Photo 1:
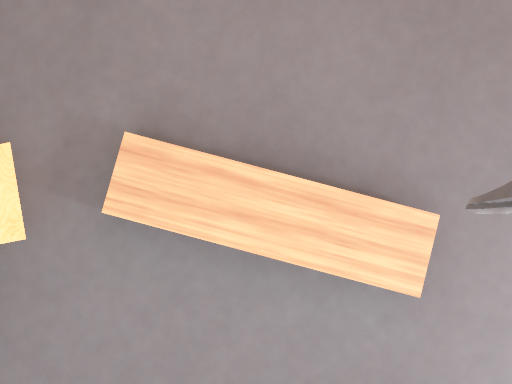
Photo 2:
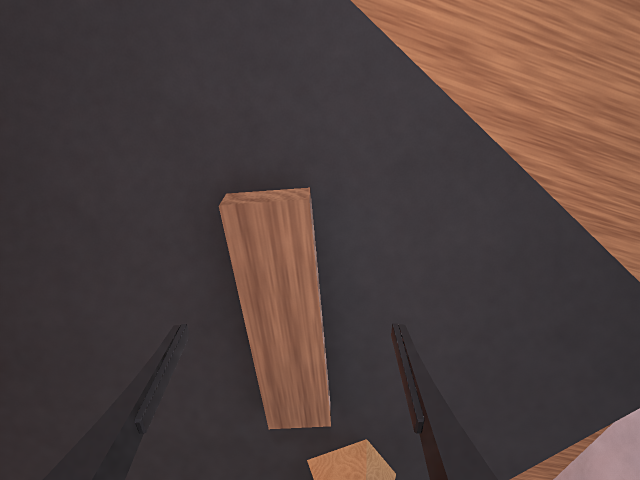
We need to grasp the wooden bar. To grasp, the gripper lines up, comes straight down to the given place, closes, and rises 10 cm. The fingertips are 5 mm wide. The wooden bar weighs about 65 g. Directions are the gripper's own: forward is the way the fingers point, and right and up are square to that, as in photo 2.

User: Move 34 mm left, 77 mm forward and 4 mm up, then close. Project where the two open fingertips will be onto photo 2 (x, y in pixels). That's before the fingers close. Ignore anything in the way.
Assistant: (168, 217) and (297, 217)

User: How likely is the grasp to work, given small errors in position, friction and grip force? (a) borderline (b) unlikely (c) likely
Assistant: b
